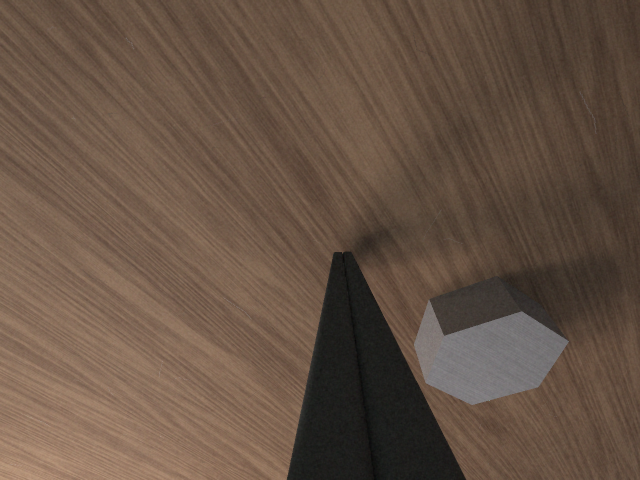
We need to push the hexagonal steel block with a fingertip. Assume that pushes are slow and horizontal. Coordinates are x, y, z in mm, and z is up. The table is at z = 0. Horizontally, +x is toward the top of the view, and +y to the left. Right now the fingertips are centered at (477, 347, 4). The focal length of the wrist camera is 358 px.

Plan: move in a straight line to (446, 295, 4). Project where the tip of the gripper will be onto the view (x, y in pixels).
(448, 316)

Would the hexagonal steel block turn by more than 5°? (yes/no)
no

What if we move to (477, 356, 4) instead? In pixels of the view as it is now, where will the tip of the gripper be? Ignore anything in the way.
(321, 266)
